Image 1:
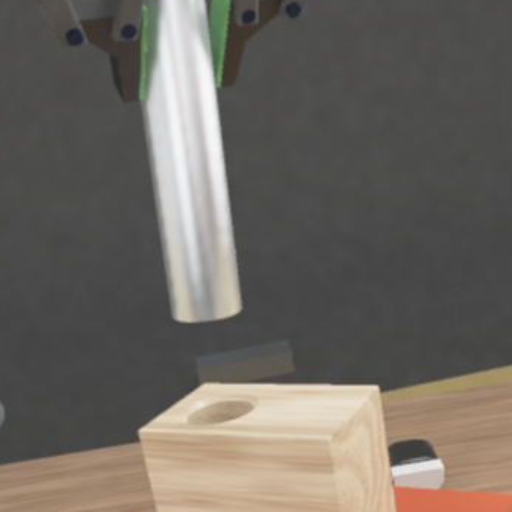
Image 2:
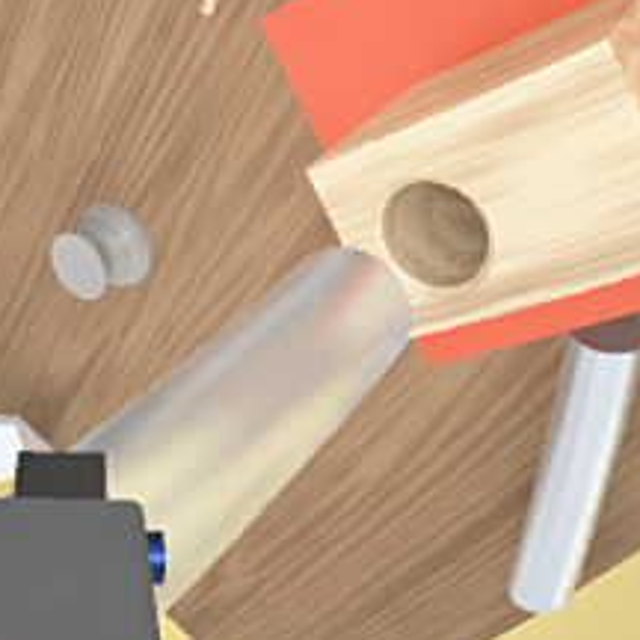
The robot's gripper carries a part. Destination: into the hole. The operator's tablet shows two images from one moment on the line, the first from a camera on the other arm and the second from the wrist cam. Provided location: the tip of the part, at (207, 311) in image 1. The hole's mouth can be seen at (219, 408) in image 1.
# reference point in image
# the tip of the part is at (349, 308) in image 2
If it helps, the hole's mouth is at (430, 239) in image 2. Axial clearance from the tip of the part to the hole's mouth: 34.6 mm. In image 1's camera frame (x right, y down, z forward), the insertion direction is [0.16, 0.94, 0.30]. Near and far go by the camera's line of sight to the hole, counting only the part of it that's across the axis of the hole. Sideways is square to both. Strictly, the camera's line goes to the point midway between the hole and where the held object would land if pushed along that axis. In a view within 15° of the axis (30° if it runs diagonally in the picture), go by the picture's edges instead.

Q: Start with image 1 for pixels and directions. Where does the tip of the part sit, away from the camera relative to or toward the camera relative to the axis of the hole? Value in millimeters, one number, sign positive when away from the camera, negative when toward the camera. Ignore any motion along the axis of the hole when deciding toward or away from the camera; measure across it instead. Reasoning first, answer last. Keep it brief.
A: Image 1: tip at (207, 311), hole at (219, 408)
Image 2: tip at (349, 308), hole at (430, 239)
Let g be the gap along the axis, d the offset away from image 1's camera, and s the offset to the right in image 1
s ≈ 2.4 mm
In image 1 it looks 33.1 mm out along the axis: 0.94 g + 0.34 d = 33.1
In image 2 it looks -2.2 mm across the axis (right is positive): -0.99 d - 0.16 s = -2.2
Solving: g = 34.5 mm, d = 1.8 mm
Answer: 1.8
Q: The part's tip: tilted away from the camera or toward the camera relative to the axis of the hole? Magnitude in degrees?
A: 1 deg away
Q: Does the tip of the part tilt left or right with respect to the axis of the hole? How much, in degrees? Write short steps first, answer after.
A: Tip at (207, 311)
50 mm back along its center line: (187, 162)
If it were straight, that would be at (177, 163)
The difference has a component of 9.9 px right
At about 3.12 px/mm, that's 9.9 / 3.12 = 3.2 mm
Its rear end leans asin(3.2 / 50) = 4° that way, so its tip points left
Answer: 4 deg left
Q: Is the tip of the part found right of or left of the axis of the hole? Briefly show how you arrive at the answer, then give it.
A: Tip at (207, 311), hole at (219, 408)
Gap along the axis ≈ 34.6 mm
Pushed straight in, it lands at (225, 405)
Its miss has a component of 7.0 px right
Scale that way ≈ 2.86 px/mm
Offset = 7.0 / 2.86 = 2.4 mm
Answer: Right
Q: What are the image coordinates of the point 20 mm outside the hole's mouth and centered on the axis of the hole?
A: (208, 355)
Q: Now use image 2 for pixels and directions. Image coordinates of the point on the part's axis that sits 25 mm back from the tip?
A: (280, 378)
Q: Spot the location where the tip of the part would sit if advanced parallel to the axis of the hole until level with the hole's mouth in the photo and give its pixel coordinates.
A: (428, 225)
